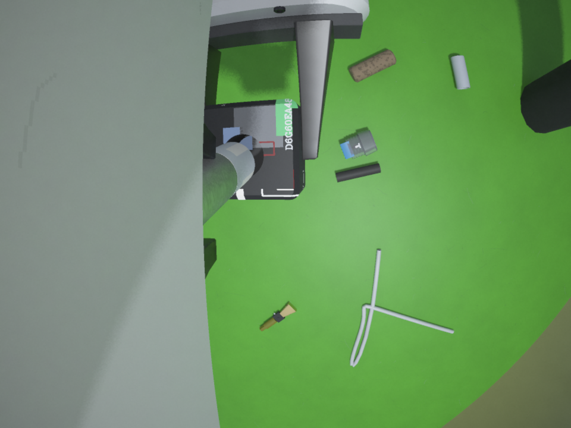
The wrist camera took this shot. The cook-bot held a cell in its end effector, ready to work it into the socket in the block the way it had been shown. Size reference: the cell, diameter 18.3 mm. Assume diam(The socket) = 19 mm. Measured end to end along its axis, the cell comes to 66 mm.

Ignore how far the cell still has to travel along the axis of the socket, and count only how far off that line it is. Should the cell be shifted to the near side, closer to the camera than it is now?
Yes
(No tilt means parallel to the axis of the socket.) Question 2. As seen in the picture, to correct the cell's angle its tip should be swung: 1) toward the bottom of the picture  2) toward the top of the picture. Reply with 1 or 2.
1
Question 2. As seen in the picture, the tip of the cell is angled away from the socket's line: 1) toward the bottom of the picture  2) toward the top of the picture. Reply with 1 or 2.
2
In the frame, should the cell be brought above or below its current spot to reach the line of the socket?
Above
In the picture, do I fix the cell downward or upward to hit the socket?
Fix it upward in the picture.
